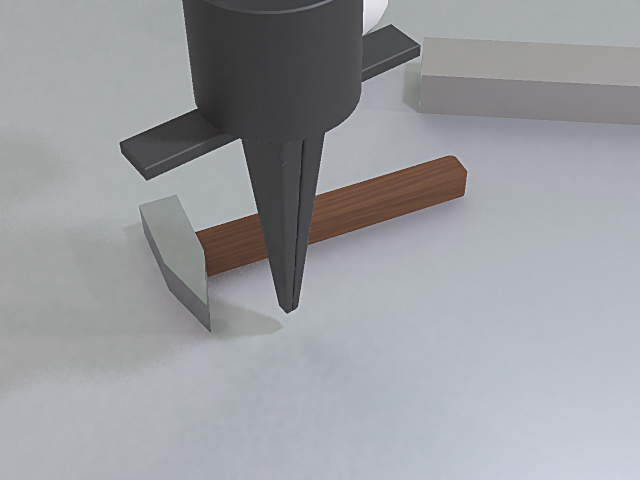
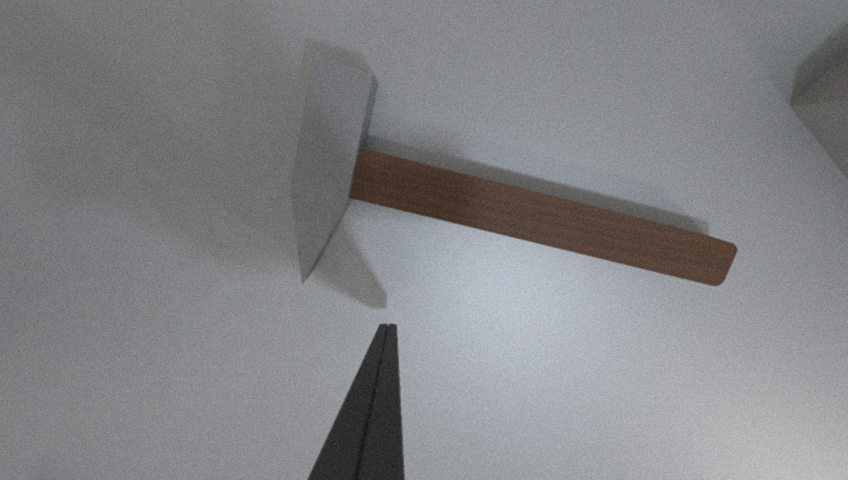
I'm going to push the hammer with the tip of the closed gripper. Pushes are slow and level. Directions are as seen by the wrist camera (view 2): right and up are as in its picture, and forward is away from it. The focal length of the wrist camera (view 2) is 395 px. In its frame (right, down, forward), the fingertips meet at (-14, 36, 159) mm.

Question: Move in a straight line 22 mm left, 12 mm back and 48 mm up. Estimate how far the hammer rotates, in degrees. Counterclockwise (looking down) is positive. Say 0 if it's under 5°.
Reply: -13

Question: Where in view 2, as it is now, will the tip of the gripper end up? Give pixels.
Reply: (324, 206)
